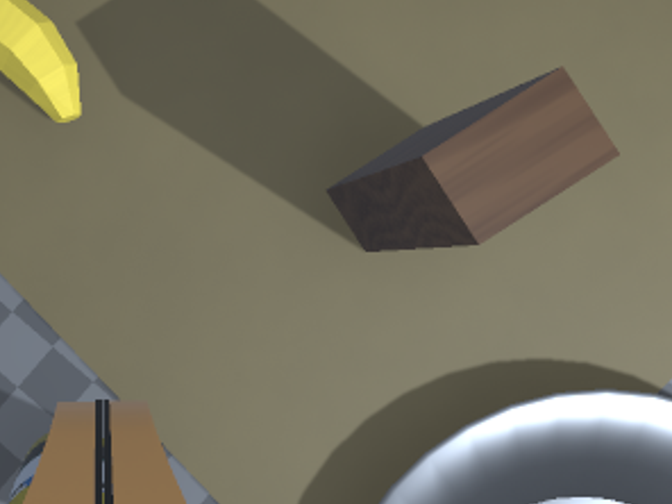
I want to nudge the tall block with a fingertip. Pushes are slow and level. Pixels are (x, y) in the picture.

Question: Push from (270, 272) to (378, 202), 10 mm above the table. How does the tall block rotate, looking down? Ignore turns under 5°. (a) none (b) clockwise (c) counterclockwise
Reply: a

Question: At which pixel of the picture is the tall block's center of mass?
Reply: (446, 175)
